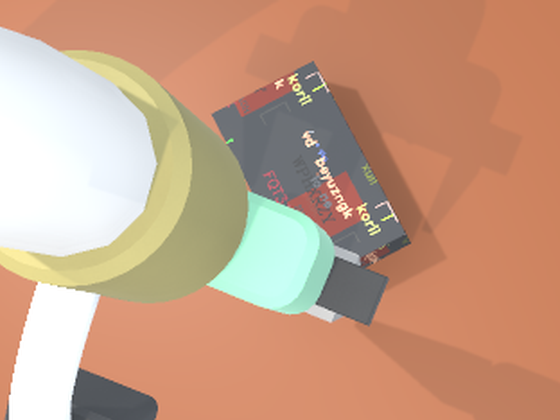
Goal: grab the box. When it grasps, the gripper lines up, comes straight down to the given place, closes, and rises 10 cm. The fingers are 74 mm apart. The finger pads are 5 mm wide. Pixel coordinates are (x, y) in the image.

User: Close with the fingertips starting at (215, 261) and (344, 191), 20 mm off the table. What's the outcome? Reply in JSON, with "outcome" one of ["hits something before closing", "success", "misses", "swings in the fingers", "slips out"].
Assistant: {"outcome": "hits something before closing"}
